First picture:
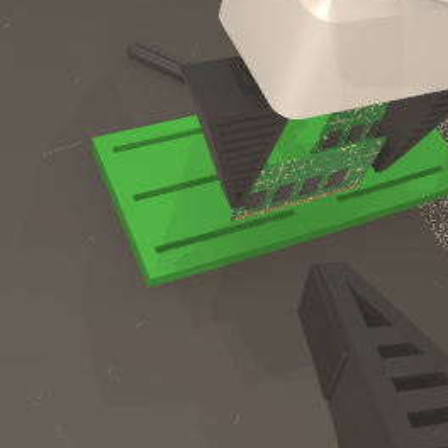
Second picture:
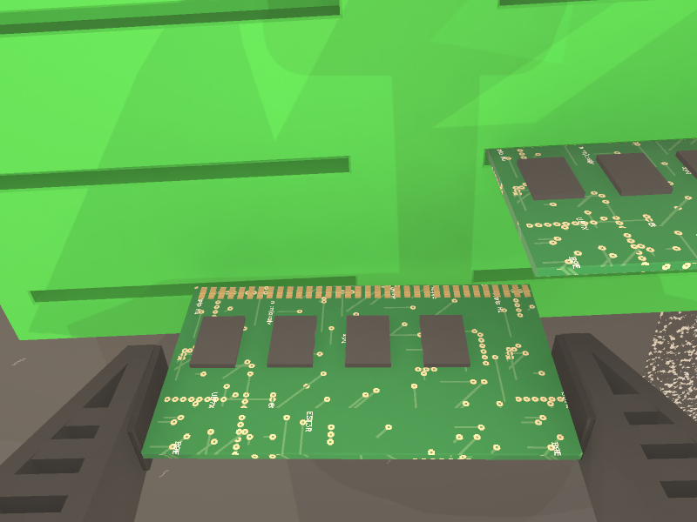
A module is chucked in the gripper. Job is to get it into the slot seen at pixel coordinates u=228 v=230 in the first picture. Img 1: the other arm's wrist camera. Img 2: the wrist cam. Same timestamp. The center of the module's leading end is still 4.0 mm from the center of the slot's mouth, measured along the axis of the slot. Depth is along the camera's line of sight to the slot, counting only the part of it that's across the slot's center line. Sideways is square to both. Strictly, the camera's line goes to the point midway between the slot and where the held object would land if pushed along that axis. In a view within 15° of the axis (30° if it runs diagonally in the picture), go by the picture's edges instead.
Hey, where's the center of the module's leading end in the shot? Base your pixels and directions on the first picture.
[296, 203]
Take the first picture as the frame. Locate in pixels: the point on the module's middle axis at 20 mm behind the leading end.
[308, 179]
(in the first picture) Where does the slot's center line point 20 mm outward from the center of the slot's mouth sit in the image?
[238, 205]
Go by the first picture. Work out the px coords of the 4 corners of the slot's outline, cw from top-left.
[154, 246], [292, 208], [295, 214], [157, 253]
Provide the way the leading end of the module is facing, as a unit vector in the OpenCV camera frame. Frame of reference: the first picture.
[0.00, 0.55, 0.84]
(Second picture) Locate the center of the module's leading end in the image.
[360, 287]
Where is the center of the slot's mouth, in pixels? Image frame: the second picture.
[192, 290]
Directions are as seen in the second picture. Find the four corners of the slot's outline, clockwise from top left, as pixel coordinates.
[28, 292], [355, 277], [356, 288], [34, 303]
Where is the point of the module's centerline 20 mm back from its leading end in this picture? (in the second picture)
[360, 360]
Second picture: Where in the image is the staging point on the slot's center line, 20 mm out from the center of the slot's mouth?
[172, 358]
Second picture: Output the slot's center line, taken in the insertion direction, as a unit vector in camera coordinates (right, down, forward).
[-0.01, -0.61, 0.79]
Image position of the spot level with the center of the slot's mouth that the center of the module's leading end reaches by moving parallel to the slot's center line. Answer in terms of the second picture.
[360, 275]
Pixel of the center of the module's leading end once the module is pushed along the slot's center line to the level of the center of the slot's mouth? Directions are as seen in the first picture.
[294, 207]
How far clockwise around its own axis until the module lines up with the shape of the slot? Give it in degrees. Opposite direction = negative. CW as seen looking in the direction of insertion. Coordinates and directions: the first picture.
-1
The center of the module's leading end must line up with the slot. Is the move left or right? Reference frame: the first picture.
left
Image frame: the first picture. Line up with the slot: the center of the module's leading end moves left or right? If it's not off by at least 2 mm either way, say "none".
left
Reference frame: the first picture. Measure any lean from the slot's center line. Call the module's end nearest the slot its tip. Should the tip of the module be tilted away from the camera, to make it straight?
No
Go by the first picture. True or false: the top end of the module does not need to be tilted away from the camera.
False
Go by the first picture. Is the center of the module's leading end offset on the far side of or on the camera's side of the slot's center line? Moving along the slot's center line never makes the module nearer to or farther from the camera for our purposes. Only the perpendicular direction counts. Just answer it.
far side
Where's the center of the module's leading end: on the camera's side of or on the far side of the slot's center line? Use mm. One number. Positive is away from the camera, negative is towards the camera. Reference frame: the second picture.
-10
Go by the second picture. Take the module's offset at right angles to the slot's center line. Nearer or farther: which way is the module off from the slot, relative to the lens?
Nearer
